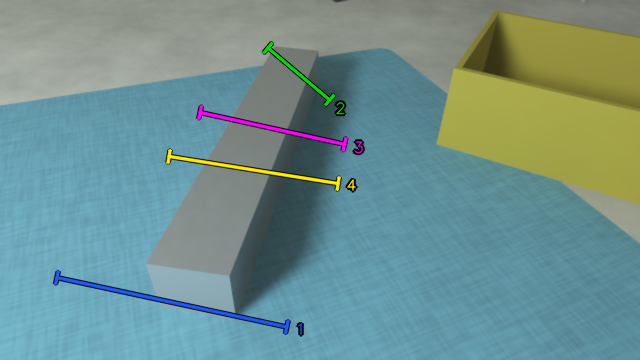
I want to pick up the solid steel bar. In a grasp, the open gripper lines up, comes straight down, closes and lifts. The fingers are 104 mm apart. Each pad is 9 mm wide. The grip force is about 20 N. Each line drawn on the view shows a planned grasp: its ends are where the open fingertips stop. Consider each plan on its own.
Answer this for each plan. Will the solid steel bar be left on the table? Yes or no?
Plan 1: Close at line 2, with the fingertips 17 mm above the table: Yes
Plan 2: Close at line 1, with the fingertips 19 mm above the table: Yes
